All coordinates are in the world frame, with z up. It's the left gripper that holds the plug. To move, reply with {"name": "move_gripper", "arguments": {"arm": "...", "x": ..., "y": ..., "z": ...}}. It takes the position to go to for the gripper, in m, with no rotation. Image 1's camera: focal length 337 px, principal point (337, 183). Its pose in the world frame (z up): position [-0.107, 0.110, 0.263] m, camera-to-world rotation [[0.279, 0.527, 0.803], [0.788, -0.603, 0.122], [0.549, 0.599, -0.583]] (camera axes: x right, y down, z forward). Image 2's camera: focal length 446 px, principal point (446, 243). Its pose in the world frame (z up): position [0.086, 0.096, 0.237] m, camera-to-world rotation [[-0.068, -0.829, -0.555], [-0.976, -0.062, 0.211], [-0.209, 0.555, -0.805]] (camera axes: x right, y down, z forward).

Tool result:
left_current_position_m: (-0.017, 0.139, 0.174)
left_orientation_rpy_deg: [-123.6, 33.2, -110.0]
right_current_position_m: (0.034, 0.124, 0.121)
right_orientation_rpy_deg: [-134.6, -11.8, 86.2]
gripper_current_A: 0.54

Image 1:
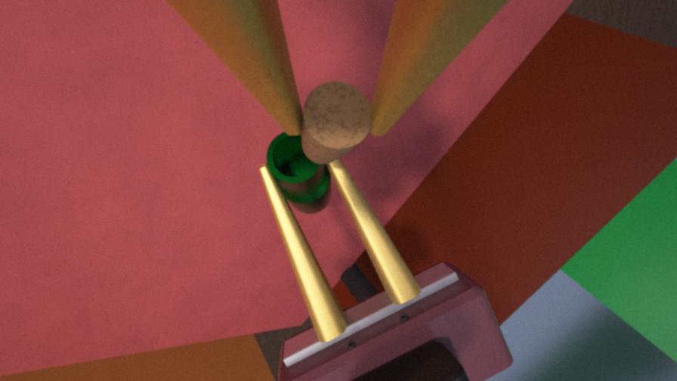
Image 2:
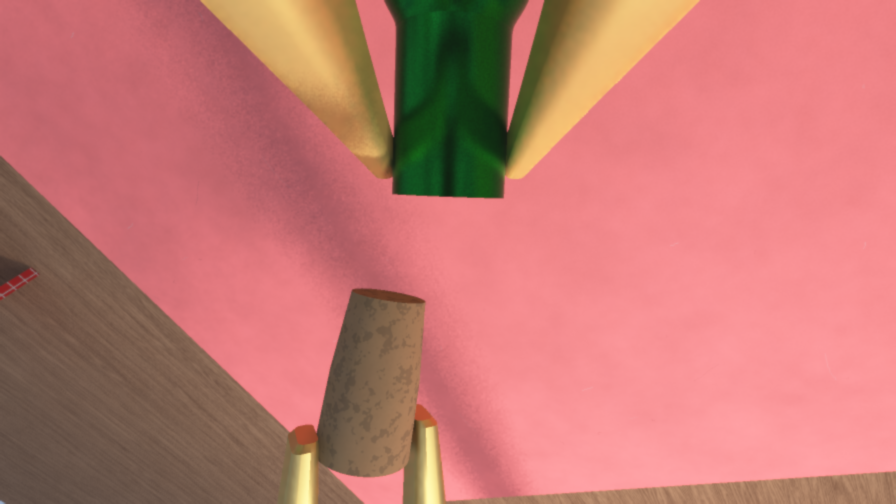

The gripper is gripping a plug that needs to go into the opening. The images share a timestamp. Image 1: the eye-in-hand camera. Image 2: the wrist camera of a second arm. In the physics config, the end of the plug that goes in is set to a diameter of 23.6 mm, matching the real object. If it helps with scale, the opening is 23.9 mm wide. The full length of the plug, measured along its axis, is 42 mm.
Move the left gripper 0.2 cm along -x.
{"name": "move_gripper", "arguments": {"arm": "left", "x": -0.019, "y": 0.139, "z": 0.174}}
